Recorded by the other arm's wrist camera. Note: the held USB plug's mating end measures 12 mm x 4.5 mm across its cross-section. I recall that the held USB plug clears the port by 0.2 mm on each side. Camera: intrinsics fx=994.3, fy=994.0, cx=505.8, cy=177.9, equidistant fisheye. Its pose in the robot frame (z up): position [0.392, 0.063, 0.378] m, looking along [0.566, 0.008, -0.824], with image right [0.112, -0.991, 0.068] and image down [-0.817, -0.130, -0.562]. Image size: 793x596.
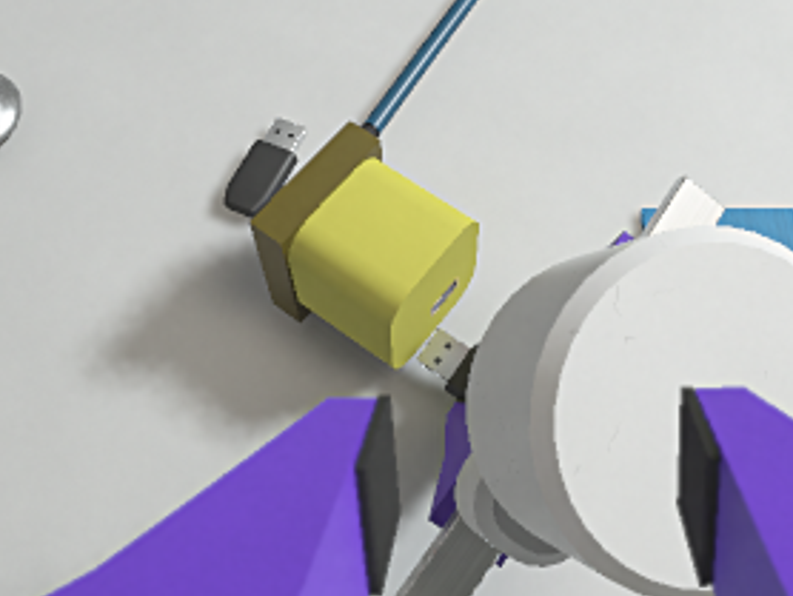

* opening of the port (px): (444, 296)
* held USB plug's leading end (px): (428, 344)
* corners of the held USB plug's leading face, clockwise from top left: (438, 327), (441, 330), (418, 362), (416, 359)
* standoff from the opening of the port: 3 mm
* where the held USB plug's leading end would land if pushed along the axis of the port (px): (419, 338)
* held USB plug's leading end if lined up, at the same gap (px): (453, 303)
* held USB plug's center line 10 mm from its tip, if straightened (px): (455, 363)
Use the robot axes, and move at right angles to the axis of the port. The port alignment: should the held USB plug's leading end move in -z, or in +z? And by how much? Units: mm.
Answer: +z, 8 mm
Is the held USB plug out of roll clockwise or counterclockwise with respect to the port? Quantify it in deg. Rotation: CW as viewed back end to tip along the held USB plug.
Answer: Hard to tell from this view: somewhere between 4° counterclockwise and 38° counterclockwise. I'd look again from closer, or from another side.
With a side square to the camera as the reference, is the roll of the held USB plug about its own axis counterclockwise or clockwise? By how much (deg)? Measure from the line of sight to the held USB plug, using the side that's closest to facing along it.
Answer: Unclear from this view: somewhere between 11° clockwise and 23° counterclockwise. A closer look or another angle would help.
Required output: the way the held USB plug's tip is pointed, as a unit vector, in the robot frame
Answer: [0.47, 0.88, -0.01]
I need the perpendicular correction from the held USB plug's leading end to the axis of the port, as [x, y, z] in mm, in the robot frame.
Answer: [11.2, -6.0, 7.9]
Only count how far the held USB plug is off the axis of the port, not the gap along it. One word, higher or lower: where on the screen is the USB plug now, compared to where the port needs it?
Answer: lower
